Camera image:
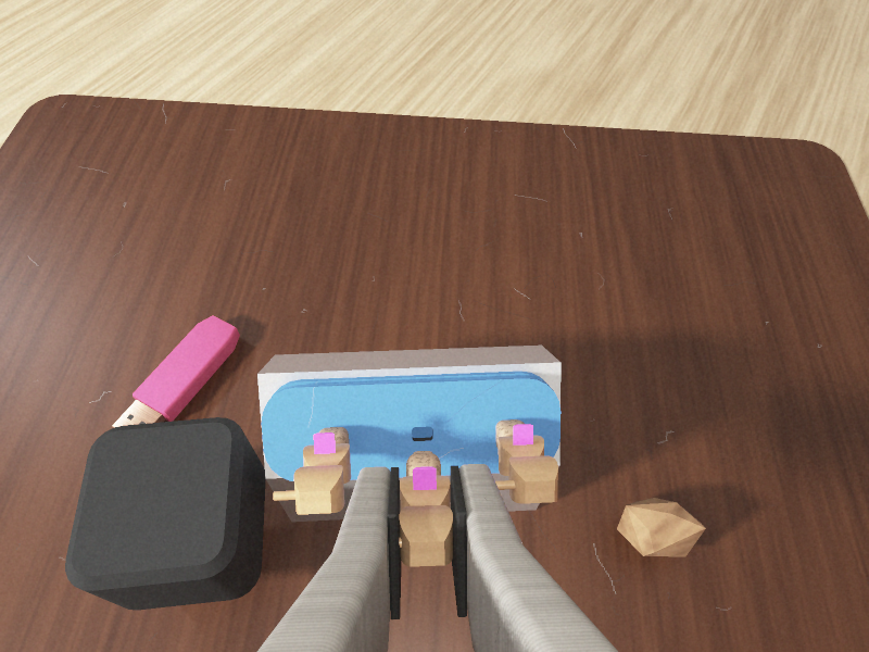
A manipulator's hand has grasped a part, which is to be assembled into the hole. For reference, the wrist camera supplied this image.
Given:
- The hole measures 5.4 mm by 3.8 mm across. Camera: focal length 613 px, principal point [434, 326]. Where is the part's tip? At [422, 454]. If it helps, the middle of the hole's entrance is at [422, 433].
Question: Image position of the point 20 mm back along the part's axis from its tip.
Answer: [424, 493]

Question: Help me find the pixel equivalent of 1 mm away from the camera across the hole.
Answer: 3.7

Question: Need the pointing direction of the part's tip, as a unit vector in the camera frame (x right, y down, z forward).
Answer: [-0.04, -0.21, 0.98]

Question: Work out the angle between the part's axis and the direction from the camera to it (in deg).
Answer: 24

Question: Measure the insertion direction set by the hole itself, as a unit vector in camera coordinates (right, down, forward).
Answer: [-0.05, -0.17, 0.98]

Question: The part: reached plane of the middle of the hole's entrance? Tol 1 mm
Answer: no

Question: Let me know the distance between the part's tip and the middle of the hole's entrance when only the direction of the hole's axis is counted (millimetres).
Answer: 10.5

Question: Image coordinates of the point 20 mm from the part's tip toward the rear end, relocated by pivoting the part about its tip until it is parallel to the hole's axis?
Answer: [426, 490]

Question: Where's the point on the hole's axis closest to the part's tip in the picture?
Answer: [423, 448]

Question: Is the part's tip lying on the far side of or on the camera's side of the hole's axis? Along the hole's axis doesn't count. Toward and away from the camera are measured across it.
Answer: far side

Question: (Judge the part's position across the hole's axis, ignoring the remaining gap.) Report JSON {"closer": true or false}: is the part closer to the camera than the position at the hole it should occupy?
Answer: {"closer": false}

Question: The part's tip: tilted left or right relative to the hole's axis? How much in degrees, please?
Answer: 1 deg right

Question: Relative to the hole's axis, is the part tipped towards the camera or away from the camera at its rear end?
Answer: away

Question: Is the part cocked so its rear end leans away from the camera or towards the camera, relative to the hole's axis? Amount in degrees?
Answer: 2 deg away
